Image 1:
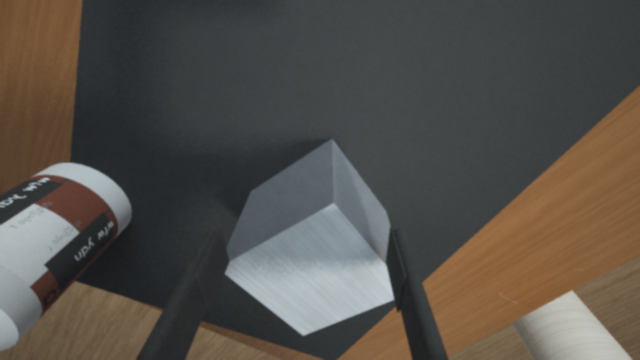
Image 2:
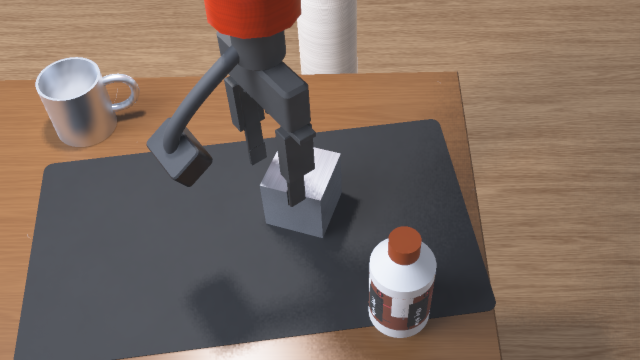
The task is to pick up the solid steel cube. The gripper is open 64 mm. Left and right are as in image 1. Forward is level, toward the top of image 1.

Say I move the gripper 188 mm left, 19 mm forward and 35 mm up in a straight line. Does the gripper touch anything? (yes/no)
no
